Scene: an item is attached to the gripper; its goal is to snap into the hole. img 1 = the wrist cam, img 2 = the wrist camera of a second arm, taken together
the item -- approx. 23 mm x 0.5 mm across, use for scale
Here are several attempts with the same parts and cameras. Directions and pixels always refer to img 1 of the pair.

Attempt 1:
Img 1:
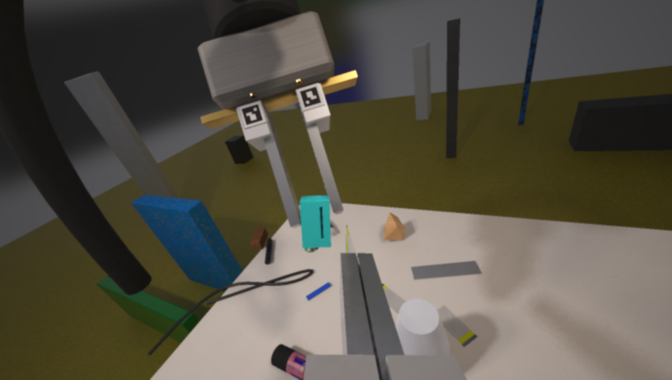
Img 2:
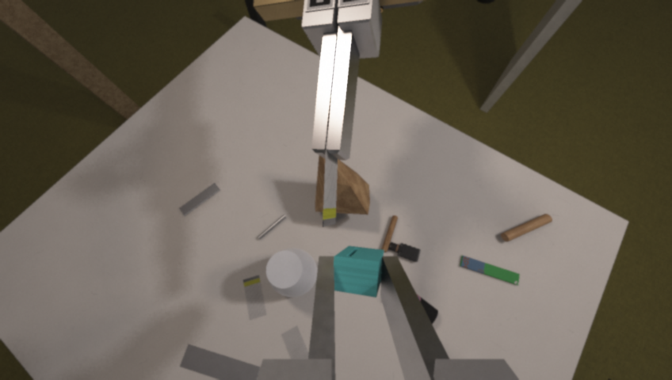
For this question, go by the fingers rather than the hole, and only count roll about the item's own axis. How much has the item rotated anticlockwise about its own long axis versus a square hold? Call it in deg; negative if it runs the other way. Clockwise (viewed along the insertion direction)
0
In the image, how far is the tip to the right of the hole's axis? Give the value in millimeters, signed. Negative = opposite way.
16.1
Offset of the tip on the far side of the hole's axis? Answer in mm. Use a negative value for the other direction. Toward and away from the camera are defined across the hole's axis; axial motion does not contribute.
9.7
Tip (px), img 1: (346, 241)
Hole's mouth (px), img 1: (321, 223)
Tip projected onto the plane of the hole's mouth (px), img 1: (345, 234)
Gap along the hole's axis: 11.8 mm

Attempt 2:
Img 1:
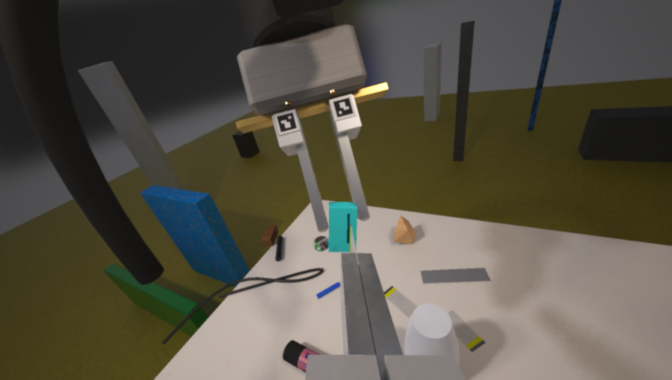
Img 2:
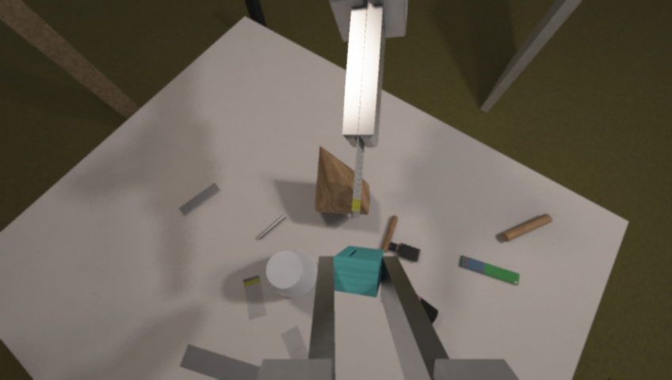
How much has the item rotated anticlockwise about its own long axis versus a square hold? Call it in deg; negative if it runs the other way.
0
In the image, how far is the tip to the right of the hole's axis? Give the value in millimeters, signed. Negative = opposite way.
0.0
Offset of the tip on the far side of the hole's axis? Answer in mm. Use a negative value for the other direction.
0.0
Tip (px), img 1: (350, 239)
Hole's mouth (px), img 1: (348, 229)
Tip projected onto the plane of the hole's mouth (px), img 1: (348, 229)
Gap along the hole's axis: 17.8 mm

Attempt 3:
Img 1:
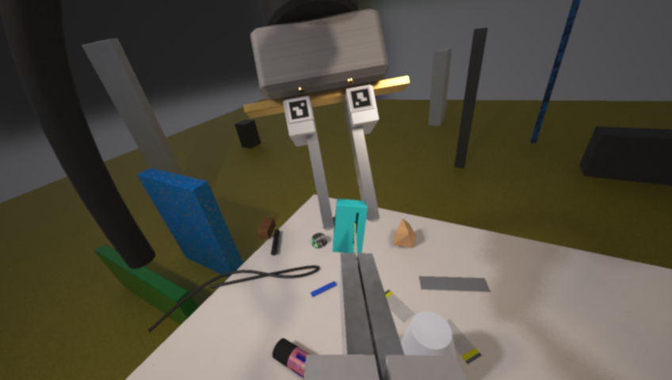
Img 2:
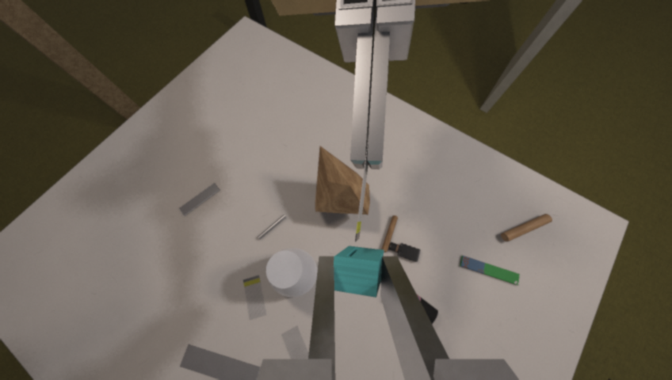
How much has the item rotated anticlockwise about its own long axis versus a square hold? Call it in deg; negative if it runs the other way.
0
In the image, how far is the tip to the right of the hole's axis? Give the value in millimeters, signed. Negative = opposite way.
-1.9
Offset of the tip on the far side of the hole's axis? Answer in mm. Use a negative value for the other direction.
2.1
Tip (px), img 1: (354, 236)
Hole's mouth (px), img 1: (355, 229)
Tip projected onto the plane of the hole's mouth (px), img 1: (353, 232)
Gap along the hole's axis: 6.1 mm

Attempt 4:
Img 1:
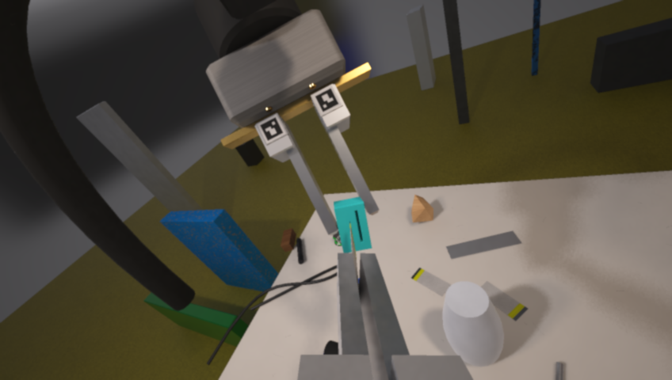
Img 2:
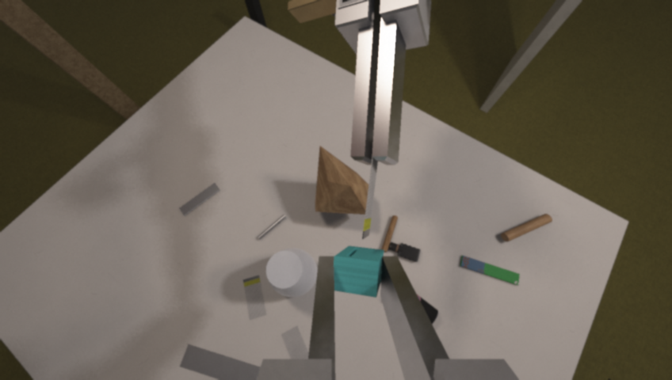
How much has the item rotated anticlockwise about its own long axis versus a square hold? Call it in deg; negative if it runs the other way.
11
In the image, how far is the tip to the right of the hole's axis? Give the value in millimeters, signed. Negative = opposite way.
-5.9
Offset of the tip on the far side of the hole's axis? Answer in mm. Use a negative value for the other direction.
2.3
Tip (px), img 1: (352, 236)
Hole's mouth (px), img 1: (359, 226)
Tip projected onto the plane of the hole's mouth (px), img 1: (351, 231)
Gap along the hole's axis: 8.2 mm
